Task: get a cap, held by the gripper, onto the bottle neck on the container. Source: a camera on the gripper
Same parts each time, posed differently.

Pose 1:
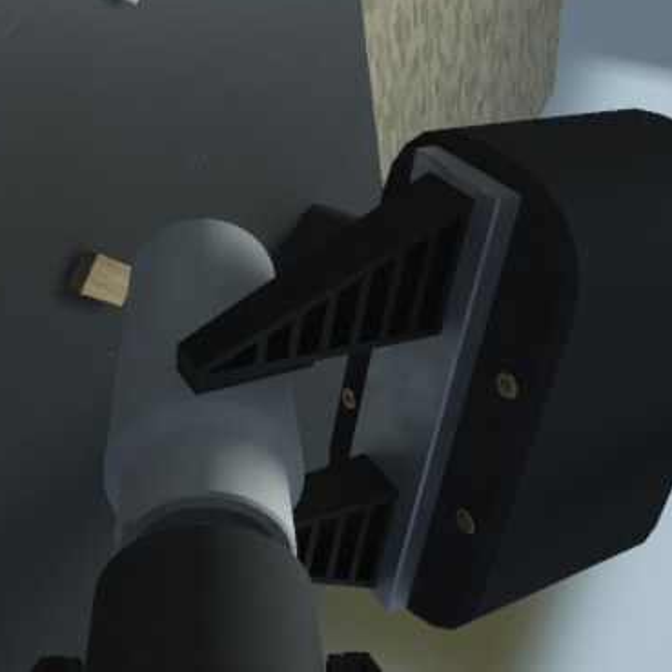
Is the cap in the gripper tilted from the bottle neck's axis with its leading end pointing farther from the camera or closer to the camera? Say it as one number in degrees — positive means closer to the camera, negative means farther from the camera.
0
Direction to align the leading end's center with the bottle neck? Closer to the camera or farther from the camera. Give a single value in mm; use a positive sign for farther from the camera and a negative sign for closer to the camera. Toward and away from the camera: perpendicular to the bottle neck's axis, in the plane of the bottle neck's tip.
0.0
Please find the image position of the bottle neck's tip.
[204, 563]
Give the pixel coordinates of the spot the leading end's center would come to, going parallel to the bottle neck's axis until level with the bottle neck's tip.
[203, 563]
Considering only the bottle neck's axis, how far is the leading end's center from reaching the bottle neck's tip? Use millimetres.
7.3 mm

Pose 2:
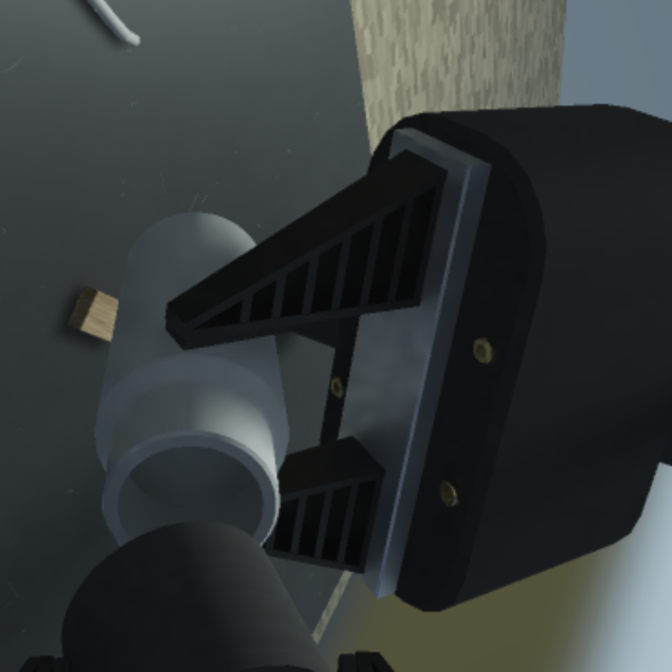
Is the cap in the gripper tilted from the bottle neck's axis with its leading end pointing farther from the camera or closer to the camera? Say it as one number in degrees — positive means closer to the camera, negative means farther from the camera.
-1
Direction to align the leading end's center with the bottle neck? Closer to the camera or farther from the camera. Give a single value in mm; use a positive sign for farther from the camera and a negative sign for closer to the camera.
-6.5
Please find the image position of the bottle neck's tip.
[190, 506]
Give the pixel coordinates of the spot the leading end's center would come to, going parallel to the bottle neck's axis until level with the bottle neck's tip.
[174, 537]
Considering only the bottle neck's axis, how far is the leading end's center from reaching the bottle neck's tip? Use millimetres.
15.2 mm

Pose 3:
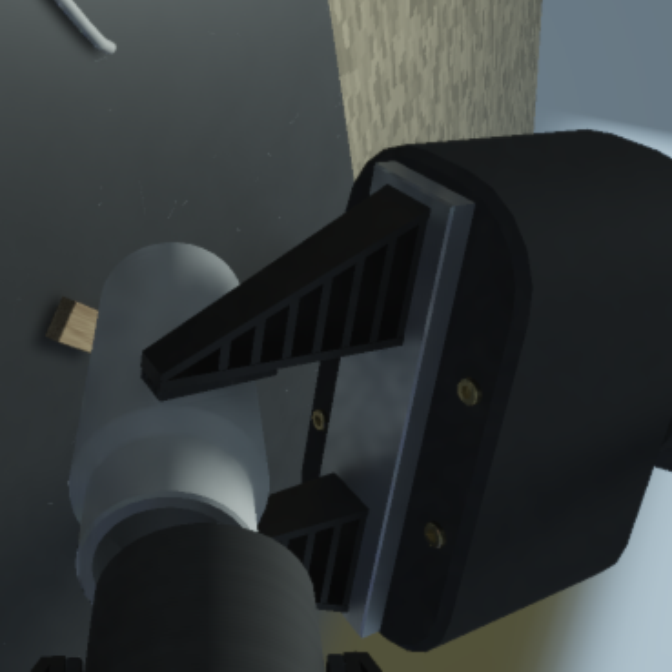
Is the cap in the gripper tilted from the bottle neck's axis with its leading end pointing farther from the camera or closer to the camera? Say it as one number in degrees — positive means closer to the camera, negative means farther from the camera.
4
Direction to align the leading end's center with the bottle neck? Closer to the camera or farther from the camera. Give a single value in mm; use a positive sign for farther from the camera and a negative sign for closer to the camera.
0.0
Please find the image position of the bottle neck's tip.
[168, 568]
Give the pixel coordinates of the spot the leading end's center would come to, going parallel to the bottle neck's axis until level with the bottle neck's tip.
[203, 567]
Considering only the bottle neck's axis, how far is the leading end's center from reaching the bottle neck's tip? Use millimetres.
7.0 mm

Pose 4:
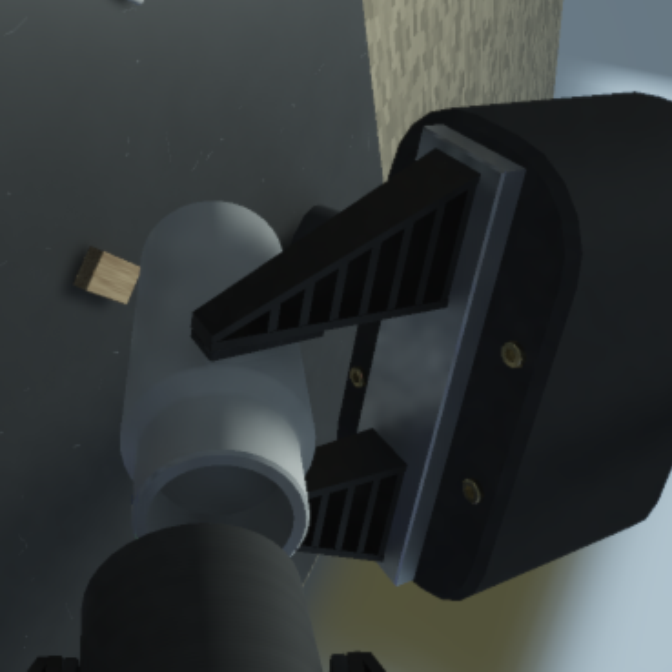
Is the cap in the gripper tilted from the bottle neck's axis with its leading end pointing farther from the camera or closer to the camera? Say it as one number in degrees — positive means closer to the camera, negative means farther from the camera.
1
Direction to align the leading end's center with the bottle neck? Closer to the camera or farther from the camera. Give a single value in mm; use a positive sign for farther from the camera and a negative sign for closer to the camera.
-2.7
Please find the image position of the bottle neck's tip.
[220, 522]
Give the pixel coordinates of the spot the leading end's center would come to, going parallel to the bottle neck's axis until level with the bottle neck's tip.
[193, 534]
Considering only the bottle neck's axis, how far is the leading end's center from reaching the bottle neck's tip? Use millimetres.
13.1 mm

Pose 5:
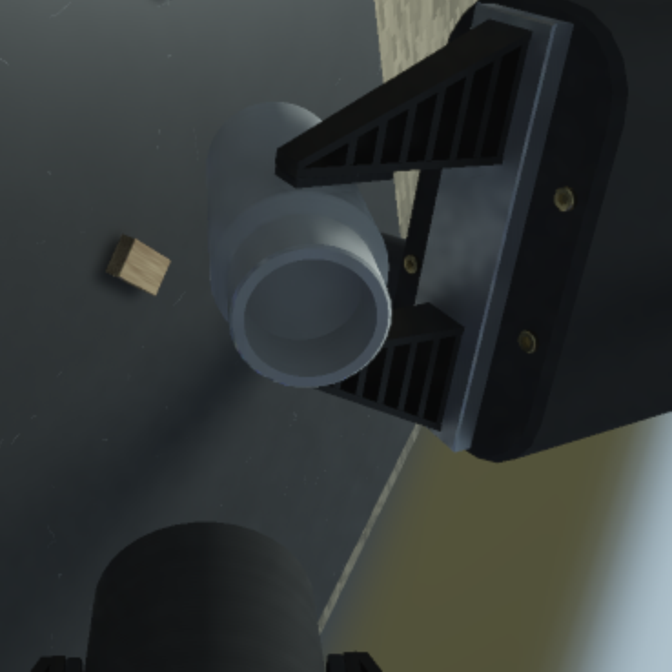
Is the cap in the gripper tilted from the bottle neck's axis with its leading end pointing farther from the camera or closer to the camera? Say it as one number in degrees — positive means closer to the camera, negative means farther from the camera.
1
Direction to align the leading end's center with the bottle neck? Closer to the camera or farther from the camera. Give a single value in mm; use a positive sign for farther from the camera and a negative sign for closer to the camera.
-26.0
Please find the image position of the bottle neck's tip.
[310, 319]
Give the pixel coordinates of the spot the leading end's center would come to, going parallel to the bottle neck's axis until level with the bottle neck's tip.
[202, 451]
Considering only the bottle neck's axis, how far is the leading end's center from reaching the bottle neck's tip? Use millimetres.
36.6 mm

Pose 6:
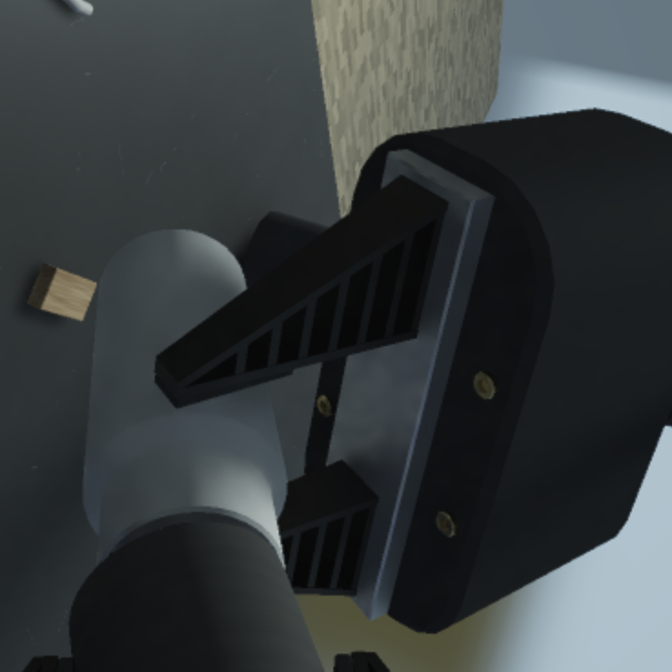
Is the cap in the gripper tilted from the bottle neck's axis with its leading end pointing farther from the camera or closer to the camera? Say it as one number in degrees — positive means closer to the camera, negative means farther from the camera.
0
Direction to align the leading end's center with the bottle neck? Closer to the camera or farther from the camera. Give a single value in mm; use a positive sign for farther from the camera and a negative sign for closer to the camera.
-0.1
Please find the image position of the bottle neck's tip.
[191, 580]
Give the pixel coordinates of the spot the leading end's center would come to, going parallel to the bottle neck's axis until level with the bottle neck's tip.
[178, 582]
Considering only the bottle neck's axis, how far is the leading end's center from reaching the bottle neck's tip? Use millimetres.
4.3 mm

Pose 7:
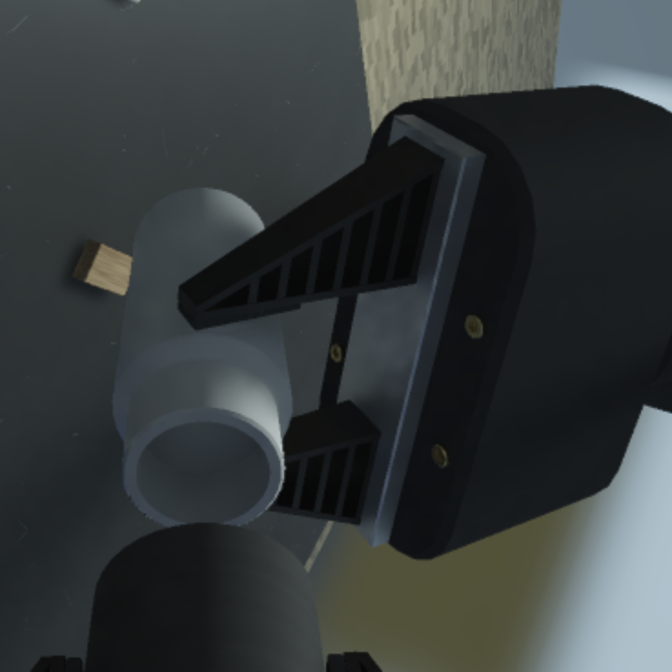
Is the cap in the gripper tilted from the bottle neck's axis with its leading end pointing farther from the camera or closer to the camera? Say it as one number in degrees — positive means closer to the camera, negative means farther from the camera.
0
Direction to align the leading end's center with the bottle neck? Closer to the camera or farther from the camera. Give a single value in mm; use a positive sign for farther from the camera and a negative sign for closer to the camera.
0.0
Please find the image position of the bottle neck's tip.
[203, 474]
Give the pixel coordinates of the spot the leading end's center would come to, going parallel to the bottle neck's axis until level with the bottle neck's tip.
[203, 474]
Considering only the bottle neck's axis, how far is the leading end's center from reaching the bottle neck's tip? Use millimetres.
26.8 mm

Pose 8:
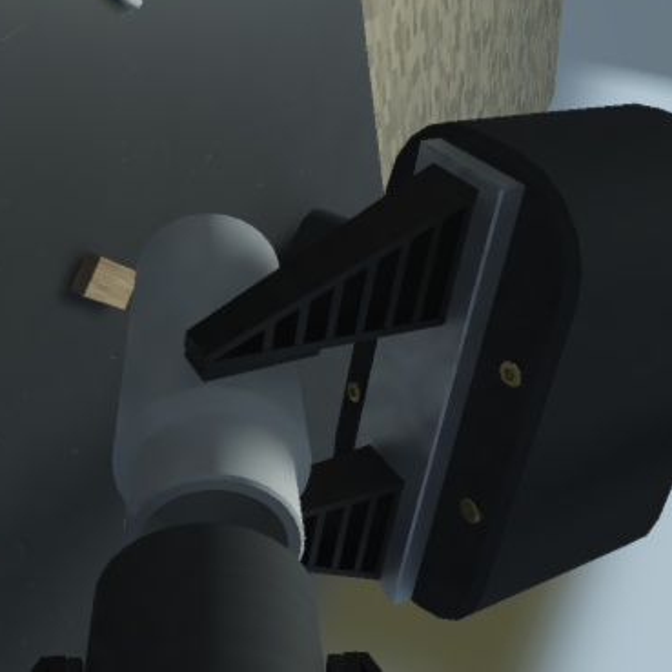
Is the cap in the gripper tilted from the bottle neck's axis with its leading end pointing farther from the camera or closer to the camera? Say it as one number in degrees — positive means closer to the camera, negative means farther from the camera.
0
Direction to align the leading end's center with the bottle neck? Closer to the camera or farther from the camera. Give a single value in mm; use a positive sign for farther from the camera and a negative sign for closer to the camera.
-1.2
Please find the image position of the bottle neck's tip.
[213, 546]
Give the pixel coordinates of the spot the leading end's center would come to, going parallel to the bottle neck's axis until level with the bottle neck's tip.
[203, 552]
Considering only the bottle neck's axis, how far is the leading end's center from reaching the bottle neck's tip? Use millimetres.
9.5 mm
